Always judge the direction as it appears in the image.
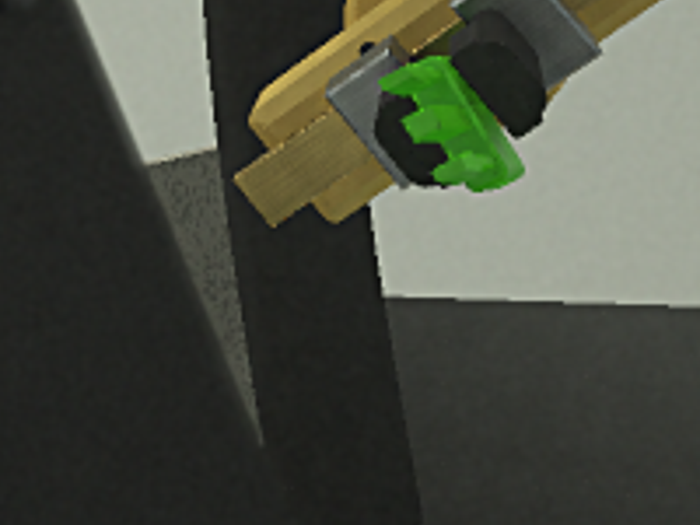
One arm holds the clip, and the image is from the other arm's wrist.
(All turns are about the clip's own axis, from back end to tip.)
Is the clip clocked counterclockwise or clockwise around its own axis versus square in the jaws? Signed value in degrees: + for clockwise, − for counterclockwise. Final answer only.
7
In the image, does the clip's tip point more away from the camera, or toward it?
Toward
